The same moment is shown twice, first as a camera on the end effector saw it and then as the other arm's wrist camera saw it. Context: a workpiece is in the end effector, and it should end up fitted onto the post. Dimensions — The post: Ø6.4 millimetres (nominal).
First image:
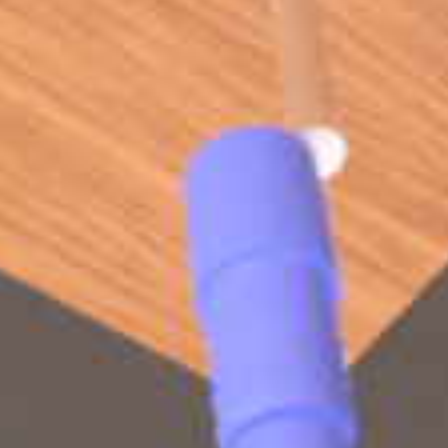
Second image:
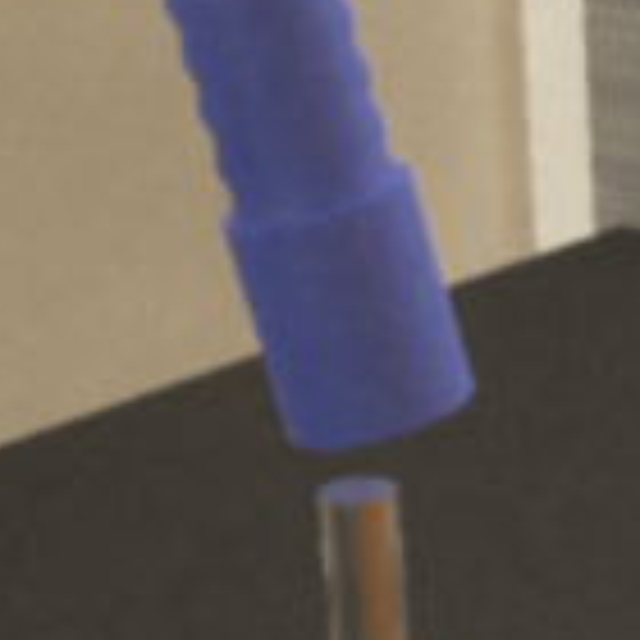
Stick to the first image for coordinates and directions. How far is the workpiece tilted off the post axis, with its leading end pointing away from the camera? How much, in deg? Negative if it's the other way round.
-12
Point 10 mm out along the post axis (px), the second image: [347, 370]
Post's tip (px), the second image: [357, 490]
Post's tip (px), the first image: [317, 153]
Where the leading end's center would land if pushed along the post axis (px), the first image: [249, 163]
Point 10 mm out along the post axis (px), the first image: [323, 200]
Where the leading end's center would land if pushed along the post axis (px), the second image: [385, 458]
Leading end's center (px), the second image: [382, 415]
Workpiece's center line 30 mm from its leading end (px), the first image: [279, 383]
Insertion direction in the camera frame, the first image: [0.00, -0.72, 0.69]
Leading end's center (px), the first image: [250, 180]
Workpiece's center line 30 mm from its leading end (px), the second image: [273, 57]
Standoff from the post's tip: 4 mm
